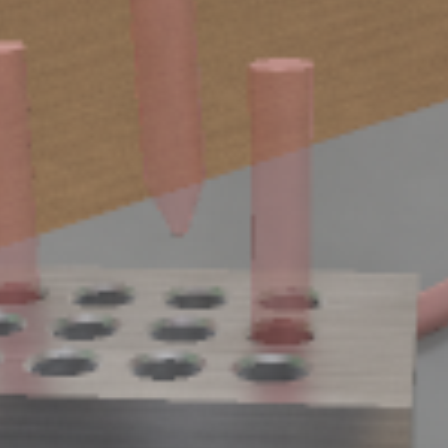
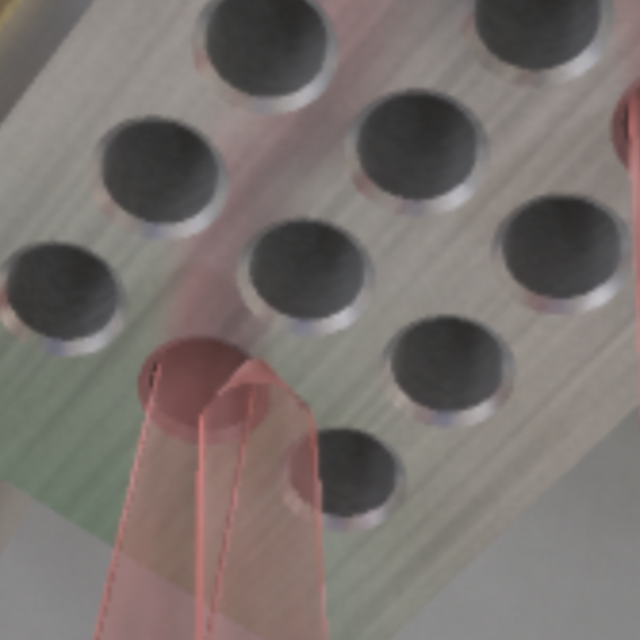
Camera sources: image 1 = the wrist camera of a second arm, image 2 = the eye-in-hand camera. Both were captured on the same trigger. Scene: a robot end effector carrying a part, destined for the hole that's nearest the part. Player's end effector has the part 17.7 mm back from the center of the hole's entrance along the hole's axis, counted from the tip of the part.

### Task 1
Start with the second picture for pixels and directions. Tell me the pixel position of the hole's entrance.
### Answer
[305, 277]
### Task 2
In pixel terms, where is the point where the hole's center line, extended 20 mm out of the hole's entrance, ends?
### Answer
[286, 400]
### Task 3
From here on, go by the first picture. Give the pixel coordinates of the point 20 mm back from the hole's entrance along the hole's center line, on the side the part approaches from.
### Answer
[178, 214]
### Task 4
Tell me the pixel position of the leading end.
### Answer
[179, 233]
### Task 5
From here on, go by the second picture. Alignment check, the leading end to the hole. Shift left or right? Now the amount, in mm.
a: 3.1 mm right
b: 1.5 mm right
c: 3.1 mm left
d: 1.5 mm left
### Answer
a
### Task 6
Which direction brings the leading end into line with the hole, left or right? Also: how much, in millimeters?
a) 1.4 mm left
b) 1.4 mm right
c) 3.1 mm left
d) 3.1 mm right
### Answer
d
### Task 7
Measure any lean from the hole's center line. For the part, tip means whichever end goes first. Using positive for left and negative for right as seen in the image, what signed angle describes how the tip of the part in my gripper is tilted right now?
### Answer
7°
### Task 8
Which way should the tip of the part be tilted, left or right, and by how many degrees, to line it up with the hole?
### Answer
Right, 7 degrees
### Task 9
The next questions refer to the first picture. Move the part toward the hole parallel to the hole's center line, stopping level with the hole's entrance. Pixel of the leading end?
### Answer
[182, 336]
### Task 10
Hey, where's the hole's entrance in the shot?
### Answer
[182, 329]
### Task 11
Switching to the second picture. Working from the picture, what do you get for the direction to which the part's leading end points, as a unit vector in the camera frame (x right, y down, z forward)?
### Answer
[0.00, -0.61, 0.79]
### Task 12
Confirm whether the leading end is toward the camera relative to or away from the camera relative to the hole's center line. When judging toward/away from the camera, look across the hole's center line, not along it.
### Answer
toward
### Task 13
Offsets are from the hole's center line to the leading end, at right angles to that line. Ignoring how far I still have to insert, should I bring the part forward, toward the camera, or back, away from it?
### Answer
I should bring it back.
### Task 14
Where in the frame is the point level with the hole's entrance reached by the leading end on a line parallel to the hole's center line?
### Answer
[275, 262]
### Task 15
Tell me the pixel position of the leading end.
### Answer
[255, 369]
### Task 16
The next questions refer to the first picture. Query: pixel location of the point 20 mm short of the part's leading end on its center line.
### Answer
[169, 108]
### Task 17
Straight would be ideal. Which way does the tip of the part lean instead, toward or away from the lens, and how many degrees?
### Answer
Toward the lens, 6°
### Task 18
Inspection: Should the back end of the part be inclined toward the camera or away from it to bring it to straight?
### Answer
The back end should be inclined 6° toward the camera.
